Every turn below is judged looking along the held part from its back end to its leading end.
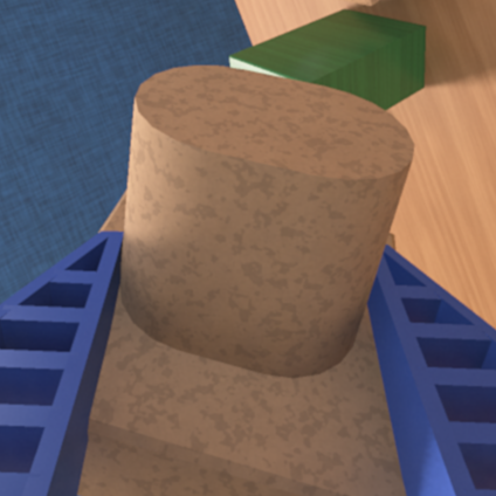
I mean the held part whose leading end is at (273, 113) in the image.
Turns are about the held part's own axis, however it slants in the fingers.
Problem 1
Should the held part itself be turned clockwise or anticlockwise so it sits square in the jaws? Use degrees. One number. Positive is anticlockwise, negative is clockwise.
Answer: -11
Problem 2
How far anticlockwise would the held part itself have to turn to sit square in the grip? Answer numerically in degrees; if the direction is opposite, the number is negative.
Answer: -11
